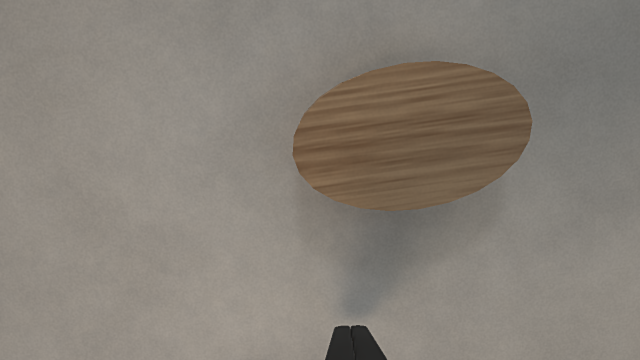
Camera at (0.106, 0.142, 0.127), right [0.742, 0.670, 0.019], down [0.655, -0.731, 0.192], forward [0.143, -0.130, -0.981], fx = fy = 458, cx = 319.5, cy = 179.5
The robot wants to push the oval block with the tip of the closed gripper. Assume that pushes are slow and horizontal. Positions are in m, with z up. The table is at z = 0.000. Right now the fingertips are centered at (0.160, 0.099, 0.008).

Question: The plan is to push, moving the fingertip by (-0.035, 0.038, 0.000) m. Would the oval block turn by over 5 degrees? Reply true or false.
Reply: true
